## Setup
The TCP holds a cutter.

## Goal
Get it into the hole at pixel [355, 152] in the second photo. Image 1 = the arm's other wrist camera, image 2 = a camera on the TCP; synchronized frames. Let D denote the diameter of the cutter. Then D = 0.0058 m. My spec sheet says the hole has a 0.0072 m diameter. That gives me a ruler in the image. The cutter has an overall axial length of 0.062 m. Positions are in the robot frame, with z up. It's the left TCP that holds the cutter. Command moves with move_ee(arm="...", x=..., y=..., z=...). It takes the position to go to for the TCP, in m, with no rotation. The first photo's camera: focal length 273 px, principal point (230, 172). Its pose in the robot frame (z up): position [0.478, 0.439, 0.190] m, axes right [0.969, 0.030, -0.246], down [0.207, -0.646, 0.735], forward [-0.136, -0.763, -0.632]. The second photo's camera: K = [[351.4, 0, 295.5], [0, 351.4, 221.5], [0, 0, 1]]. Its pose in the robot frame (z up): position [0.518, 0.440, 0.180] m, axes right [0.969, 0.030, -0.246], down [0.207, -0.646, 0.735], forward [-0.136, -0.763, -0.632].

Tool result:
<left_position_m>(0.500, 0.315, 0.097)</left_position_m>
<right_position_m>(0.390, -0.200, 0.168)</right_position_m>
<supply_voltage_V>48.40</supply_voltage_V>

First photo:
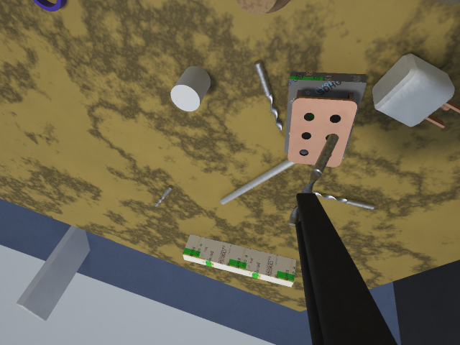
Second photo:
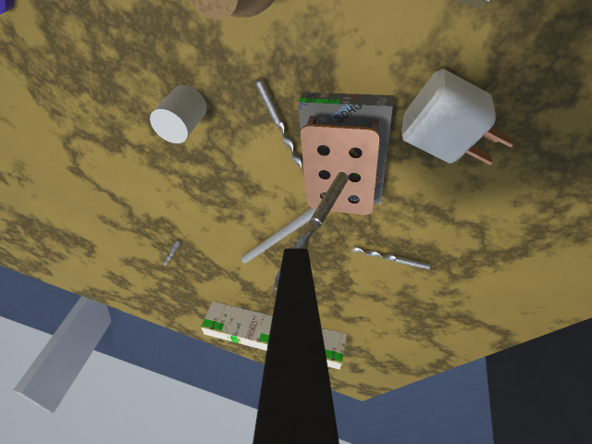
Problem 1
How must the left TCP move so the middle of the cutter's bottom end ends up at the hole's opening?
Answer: move_ee(arm="left", x=0.503, y=0.308, z=0.069)
